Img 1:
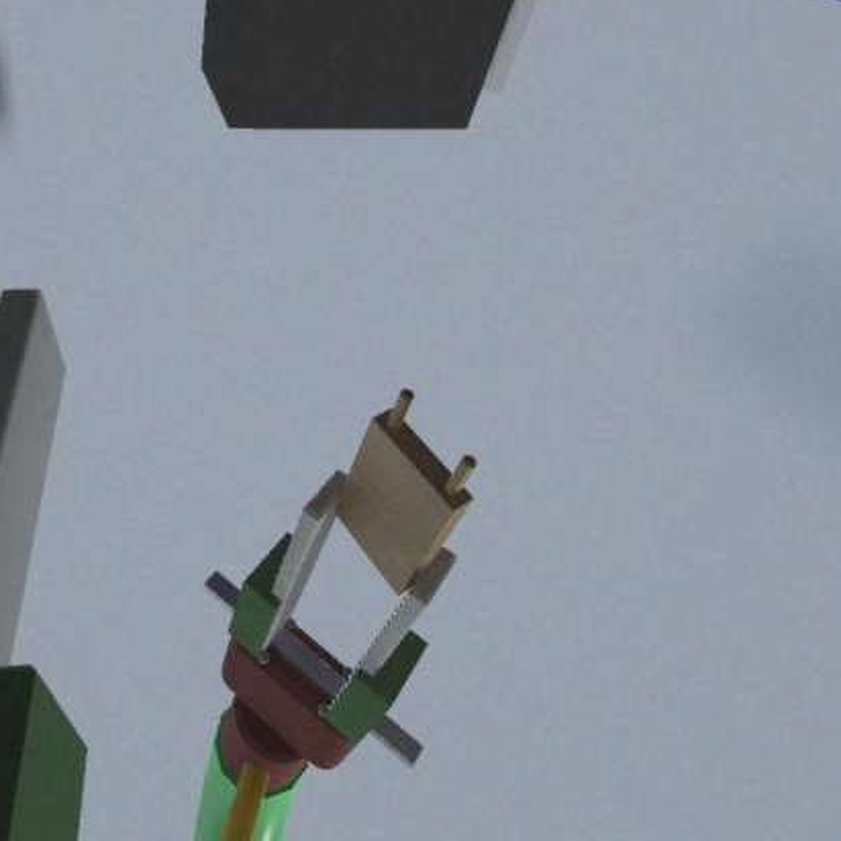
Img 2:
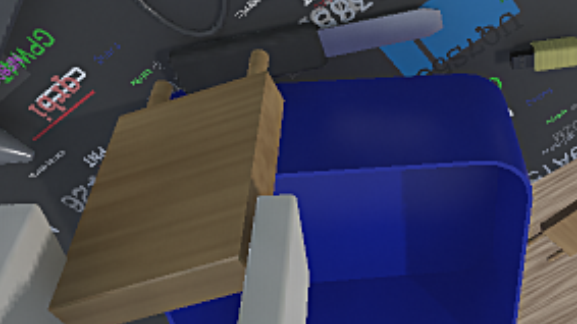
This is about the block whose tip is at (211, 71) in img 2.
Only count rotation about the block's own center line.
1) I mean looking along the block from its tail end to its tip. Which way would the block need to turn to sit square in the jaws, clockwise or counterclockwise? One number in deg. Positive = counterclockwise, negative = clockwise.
-18
